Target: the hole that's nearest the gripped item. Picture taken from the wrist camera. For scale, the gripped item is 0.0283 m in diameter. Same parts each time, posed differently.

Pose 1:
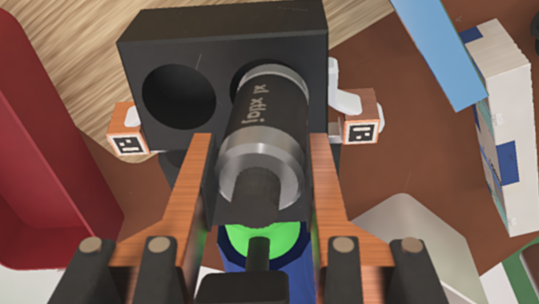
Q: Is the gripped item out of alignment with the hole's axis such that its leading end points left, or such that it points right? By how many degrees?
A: right, 4°
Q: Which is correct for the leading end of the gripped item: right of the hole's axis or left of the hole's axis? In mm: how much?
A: right, 2.7 mm
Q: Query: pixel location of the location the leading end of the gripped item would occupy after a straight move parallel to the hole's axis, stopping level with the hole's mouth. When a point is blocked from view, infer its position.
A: (273, 92)
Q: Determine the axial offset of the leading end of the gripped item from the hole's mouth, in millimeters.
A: 1.4 mm

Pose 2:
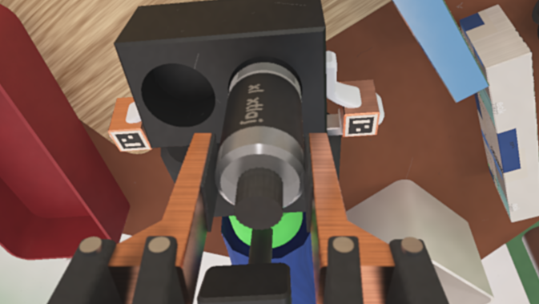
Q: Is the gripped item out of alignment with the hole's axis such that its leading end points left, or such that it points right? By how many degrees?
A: 0°
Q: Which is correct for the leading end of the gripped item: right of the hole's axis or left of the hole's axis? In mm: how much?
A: 0.0 mm
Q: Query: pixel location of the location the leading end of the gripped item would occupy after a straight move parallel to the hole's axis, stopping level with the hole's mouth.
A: (265, 89)
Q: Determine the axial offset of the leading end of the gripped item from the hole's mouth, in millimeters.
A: 2.8 mm

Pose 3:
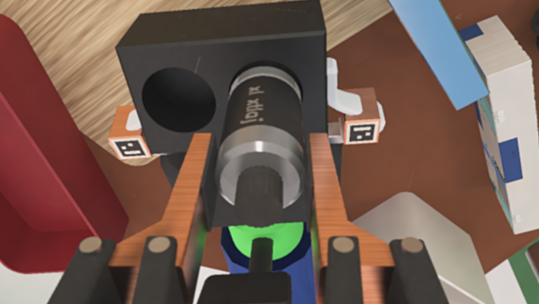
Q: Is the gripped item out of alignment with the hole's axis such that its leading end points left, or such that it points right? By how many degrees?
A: 0°
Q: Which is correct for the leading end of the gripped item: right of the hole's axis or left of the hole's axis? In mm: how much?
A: left, 0.2 mm
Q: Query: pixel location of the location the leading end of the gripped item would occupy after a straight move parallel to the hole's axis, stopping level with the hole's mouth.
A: (265, 95)
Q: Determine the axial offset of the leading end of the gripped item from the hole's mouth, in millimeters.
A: 1.3 mm

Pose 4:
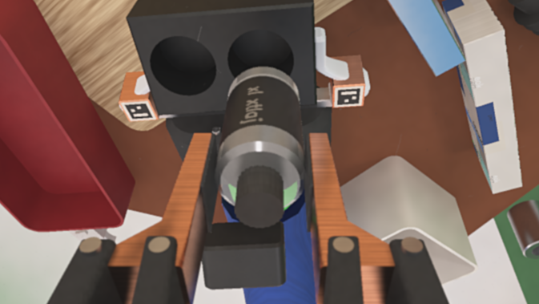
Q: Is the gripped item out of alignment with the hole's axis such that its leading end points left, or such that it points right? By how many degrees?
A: 0°
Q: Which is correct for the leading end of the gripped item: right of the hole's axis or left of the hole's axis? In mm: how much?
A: right, 2.3 mm
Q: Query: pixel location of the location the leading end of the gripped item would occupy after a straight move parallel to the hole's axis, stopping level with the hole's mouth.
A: (266, 61)
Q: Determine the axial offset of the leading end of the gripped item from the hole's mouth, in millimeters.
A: 30.1 mm

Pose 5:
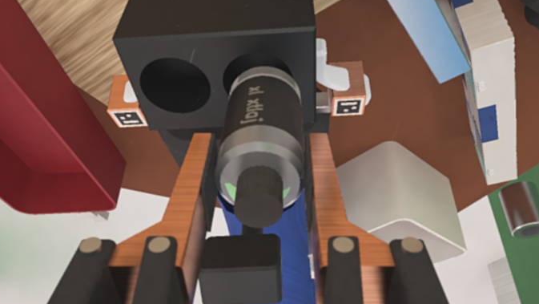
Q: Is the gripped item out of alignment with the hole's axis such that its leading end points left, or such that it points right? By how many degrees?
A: right, 1°
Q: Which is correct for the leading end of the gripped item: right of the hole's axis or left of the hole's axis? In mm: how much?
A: right, 3.2 mm
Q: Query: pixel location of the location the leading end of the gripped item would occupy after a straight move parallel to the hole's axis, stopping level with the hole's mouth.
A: (265, 76)
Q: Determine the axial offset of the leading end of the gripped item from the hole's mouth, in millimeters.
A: 13.5 mm

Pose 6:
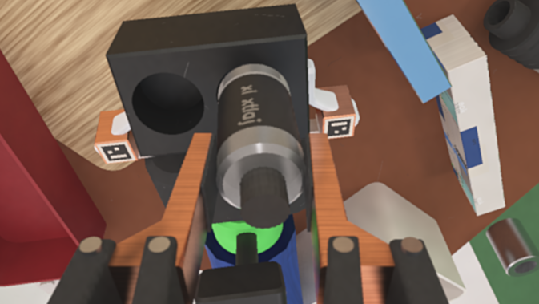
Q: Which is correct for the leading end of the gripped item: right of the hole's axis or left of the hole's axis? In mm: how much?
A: right, 1.0 mm
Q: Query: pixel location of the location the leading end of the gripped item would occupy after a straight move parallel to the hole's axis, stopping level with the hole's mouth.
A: (252, 81)
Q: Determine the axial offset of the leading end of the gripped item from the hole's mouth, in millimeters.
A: 11.4 mm

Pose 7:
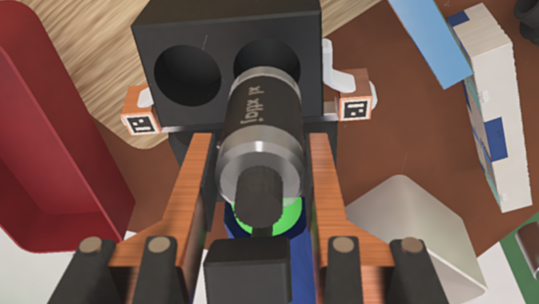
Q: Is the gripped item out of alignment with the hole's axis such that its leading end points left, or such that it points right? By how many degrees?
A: 0°
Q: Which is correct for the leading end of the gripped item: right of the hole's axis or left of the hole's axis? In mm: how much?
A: 0.0 mm
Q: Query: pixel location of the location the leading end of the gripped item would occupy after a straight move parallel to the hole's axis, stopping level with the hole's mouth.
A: (266, 71)
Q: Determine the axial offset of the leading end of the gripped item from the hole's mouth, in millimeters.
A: 23.6 mm

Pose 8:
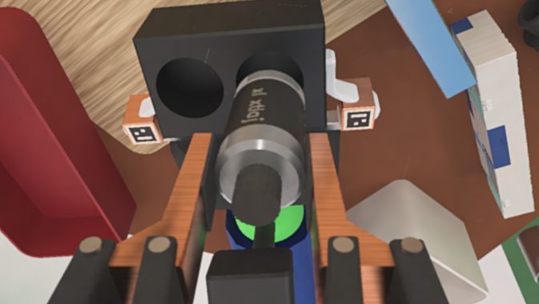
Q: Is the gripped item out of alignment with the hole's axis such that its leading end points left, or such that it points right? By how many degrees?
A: right, 2°
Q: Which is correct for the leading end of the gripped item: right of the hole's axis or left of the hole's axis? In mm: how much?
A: right, 0.4 mm
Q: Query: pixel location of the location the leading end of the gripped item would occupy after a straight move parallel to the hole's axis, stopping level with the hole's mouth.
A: (270, 79)
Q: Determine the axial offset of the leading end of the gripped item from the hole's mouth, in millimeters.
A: 19.0 mm
